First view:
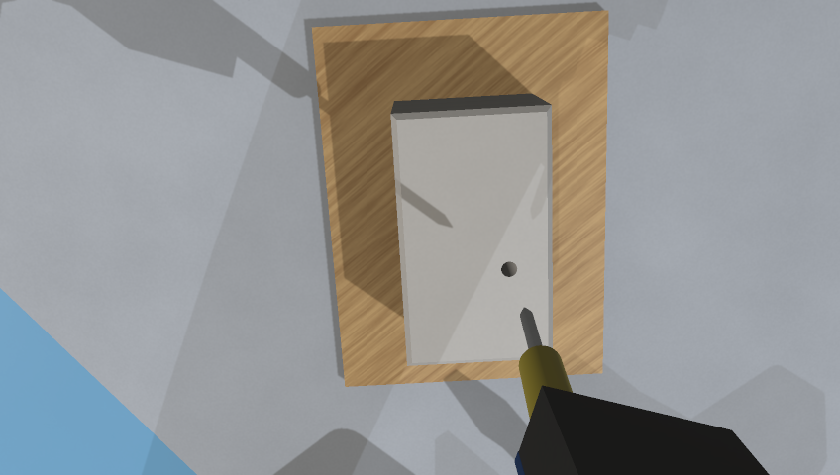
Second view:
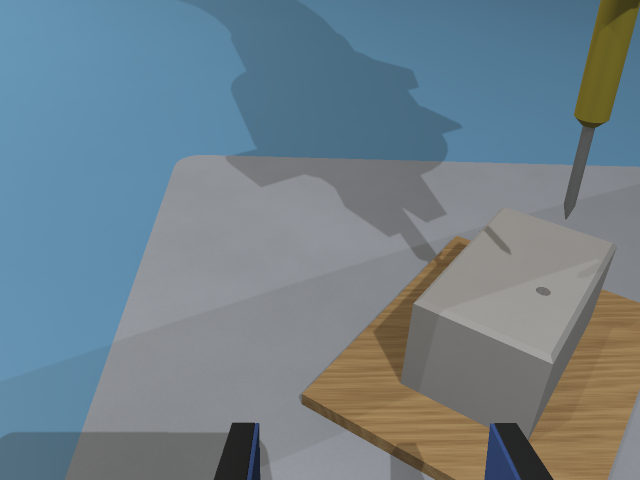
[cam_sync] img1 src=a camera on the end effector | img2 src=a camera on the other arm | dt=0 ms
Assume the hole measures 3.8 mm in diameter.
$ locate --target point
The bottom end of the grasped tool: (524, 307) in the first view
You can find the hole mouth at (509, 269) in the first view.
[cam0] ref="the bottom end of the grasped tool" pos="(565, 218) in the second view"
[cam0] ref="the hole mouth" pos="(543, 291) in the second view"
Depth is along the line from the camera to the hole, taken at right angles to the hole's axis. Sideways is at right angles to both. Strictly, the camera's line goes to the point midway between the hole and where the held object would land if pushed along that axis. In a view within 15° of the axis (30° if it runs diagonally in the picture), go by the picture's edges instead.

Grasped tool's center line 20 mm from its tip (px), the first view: (536, 350)
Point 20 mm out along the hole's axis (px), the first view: (521, 300)
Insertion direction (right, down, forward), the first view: [-0.01, -0.28, 0.96]
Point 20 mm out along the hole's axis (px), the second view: (562, 226)
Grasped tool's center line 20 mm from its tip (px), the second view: (585, 142)
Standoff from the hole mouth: 22.6 mm
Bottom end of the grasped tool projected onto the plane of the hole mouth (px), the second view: (543, 293)
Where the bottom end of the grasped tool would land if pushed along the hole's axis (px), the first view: (510, 272)
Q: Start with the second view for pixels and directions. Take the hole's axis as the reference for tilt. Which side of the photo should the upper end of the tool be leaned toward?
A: The right.
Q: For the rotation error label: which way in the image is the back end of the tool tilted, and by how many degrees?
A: Left, 2°
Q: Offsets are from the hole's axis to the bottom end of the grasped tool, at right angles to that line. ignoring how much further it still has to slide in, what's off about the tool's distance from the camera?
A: it's too close
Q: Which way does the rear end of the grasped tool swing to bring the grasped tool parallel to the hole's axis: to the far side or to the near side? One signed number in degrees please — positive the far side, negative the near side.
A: 0
